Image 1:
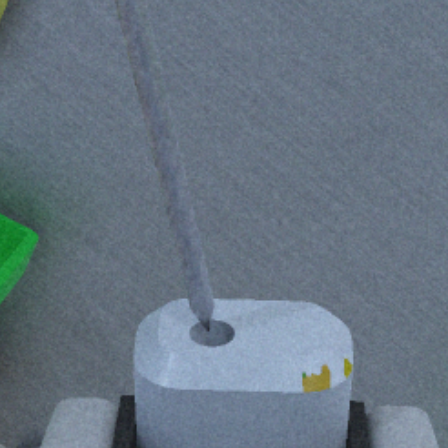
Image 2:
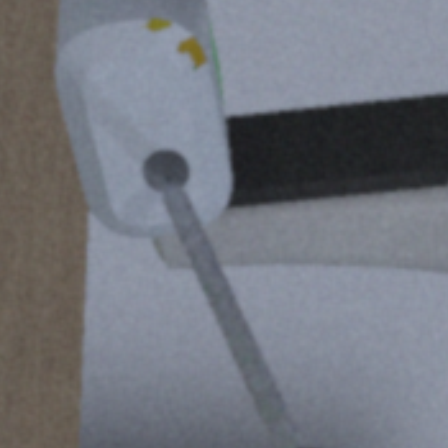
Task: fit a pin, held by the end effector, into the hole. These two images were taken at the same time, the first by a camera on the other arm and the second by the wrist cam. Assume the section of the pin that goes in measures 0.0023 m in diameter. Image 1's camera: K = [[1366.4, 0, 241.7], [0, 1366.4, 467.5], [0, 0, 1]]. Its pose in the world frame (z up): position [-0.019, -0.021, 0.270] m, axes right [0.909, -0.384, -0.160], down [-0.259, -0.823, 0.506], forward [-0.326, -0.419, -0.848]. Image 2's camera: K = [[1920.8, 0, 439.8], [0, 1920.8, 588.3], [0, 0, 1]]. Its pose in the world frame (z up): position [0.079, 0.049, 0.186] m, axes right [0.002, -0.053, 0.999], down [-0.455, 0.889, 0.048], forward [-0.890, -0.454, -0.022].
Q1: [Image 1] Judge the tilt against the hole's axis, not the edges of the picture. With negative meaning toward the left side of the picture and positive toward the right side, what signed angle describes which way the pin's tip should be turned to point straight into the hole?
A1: -9°

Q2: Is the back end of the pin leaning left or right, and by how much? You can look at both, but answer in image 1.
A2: Left, 9°

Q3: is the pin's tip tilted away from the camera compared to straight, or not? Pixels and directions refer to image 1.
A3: yes
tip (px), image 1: (208, 330)
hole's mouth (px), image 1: (212, 333)
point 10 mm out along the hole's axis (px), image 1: (212, 242)
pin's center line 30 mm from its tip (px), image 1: (145, 66)
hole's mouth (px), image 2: (166, 171)
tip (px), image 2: (165, 176)
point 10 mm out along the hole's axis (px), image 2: (168, 220)
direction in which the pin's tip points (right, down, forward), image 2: [-0.34, -0.67, 0.66]
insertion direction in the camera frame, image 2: [-0.13, -0.60, 0.79]
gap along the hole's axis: 0.02 cm
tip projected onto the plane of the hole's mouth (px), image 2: (165, 175)
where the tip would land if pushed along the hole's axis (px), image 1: (208, 332)

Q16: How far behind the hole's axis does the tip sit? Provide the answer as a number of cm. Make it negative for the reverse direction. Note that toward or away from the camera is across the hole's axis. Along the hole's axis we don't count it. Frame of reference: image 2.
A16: +0.04
